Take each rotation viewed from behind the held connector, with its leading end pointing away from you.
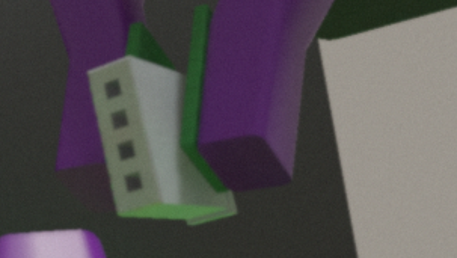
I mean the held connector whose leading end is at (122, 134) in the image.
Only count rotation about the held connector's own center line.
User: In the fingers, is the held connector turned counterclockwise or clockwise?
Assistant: Clockwise
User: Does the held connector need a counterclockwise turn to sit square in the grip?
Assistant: Yes
